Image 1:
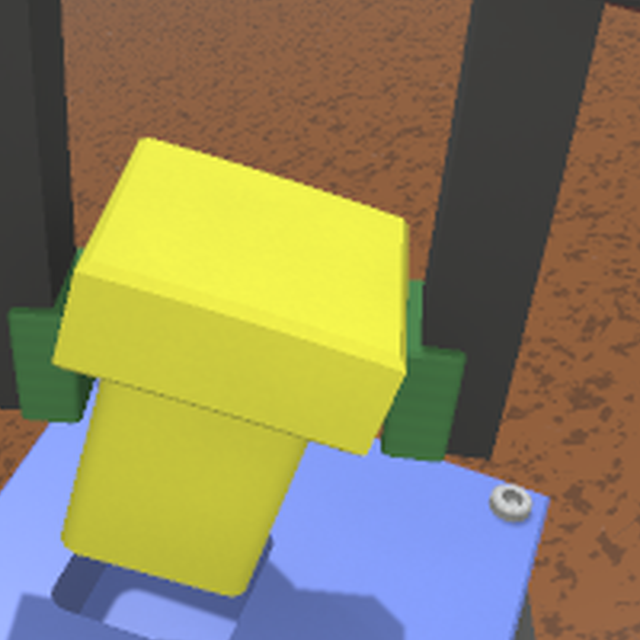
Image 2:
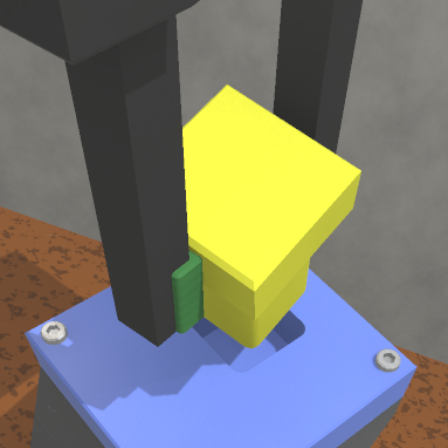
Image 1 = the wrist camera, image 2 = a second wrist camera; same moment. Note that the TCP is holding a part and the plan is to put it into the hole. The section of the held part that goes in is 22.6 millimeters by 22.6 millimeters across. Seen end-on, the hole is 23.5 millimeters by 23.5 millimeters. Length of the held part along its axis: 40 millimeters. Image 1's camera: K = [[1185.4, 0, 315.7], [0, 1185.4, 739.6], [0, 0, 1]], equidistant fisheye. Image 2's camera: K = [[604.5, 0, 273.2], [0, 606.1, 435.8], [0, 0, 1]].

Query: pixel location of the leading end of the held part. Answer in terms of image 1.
(166, 511)
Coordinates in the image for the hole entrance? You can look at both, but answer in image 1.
(165, 566)
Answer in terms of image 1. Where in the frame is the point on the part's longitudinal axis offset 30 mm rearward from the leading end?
(235, 309)
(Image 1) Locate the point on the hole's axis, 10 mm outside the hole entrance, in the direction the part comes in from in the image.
(168, 512)
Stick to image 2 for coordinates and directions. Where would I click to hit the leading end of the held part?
(244, 292)
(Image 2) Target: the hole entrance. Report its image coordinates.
(246, 323)
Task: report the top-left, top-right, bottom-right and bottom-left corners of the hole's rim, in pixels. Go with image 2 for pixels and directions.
(182, 316), (252, 274), (310, 329), (239, 377)
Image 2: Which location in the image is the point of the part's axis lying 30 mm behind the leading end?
(241, 212)
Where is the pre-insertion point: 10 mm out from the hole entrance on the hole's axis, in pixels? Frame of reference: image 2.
(247, 297)
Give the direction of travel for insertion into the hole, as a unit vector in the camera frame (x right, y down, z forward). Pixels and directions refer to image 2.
[-0.06, 0.47, 0.88]
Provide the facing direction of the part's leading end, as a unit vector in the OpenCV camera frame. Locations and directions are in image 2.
[-0.02, 0.29, 0.96]
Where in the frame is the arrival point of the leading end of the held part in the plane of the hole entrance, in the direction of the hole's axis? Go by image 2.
(244, 320)
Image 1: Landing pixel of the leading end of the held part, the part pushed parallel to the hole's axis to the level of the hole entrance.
(162, 571)
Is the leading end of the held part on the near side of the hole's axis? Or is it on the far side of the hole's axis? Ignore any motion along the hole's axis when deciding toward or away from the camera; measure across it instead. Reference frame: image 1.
near side
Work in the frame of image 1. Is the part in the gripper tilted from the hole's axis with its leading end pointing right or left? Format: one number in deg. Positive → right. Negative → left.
-11
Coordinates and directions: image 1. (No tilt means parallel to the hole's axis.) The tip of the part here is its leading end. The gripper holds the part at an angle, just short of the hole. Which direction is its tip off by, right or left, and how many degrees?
Left, 11 degrees
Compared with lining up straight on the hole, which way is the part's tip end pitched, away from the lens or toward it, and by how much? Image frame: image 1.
Toward the lens, 4°
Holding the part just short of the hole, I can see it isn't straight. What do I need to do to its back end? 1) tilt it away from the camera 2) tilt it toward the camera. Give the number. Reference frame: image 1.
2
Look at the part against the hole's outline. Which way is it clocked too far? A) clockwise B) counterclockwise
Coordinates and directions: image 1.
B
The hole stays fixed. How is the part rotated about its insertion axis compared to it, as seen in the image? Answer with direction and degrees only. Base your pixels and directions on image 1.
counterclockwise 12 degrees
